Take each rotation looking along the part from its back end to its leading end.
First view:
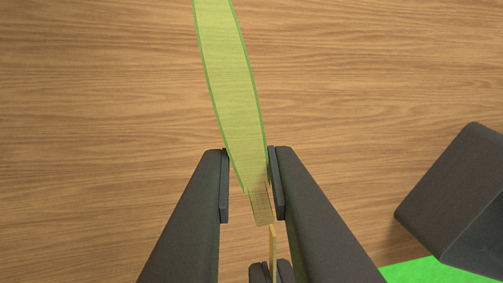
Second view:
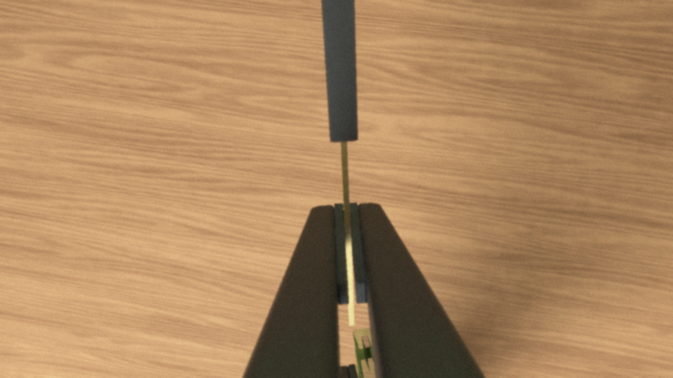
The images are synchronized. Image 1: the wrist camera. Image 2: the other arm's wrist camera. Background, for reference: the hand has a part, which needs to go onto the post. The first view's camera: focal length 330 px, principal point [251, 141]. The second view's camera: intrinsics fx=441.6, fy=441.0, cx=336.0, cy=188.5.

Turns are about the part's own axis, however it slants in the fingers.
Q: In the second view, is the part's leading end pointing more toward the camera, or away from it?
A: toward
